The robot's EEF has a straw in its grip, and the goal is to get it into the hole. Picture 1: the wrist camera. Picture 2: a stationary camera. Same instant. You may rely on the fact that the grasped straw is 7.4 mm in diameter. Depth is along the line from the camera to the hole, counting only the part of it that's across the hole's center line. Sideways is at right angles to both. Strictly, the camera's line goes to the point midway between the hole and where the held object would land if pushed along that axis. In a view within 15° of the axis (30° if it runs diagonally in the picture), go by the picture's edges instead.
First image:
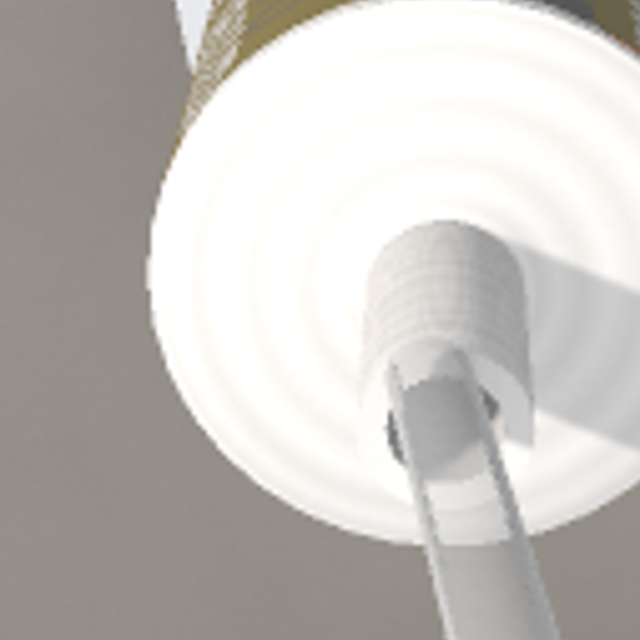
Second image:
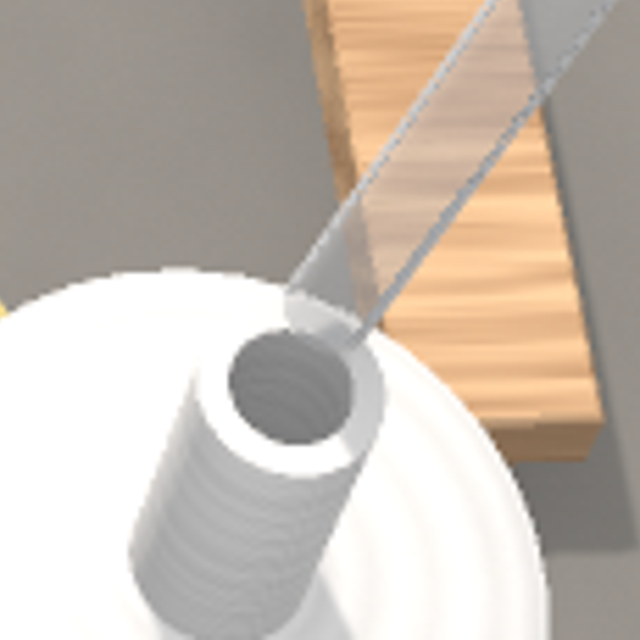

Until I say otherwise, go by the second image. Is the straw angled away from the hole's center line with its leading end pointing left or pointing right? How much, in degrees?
Left, 6 degrees
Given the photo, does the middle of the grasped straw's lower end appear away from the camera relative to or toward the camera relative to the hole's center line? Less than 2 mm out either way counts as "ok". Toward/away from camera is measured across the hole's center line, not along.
Away
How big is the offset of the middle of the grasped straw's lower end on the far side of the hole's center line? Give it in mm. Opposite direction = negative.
6.2
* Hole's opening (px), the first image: (445, 430)
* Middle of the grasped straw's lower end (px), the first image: (430, 377)
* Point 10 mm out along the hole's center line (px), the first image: (446, 481)
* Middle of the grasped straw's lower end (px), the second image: (328, 309)
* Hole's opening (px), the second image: (291, 387)
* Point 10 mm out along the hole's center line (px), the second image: (316, 327)
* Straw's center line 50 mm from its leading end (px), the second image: (532, 25)
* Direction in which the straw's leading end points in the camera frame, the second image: [-0.22, 0.55, 0.80]
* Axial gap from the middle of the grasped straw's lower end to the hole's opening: 2.7 mm
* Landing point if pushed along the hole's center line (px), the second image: (321, 325)
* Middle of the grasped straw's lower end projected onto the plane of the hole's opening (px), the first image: (430, 364)
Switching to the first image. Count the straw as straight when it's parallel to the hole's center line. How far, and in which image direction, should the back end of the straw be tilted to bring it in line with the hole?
6° to the left
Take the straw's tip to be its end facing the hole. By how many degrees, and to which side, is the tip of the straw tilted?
6° to the left
